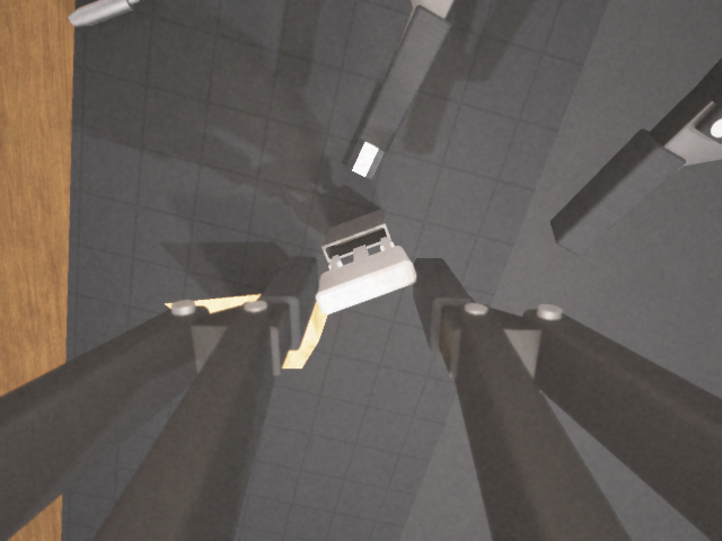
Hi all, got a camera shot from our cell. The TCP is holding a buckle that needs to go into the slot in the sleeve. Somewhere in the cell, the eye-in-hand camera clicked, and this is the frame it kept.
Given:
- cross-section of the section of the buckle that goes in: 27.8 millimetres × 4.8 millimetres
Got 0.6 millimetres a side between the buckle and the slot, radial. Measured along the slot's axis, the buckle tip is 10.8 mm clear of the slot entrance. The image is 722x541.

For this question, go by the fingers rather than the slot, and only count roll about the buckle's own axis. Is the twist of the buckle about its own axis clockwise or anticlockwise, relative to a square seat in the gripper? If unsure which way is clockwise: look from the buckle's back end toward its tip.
Anticlockwise
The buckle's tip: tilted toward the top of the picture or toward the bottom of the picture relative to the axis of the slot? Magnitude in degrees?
Down, 1°
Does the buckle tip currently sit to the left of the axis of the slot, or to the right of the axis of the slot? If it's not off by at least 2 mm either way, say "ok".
Right
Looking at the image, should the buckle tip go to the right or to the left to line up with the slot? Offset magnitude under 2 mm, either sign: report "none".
Left
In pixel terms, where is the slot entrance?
[356, 243]
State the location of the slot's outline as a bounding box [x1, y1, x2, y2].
[324, 226, 388, 259]
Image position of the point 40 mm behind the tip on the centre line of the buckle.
[365, 279]
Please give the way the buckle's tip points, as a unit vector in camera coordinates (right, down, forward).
[-0.03, -0.28, 0.96]
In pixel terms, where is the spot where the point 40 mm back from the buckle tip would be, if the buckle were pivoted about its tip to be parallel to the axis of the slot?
[359, 281]
